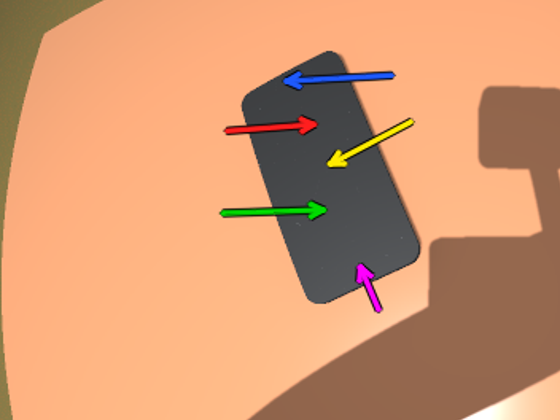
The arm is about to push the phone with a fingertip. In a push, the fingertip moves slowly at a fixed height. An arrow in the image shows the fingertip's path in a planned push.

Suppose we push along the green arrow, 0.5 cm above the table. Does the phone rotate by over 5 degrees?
Yes.
